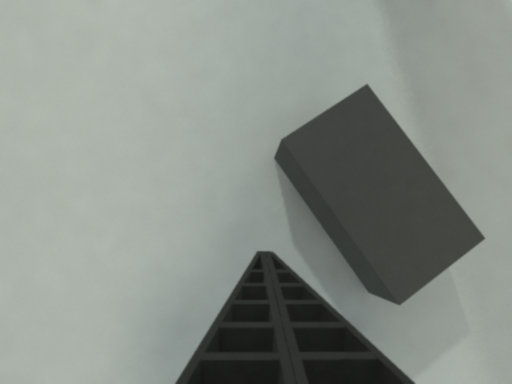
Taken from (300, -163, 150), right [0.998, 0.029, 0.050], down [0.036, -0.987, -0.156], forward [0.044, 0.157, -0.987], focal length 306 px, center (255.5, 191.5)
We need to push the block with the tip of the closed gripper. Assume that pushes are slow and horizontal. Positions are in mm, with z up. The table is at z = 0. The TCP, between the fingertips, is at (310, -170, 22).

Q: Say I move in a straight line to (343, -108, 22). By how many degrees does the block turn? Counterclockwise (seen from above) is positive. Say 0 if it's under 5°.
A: -36
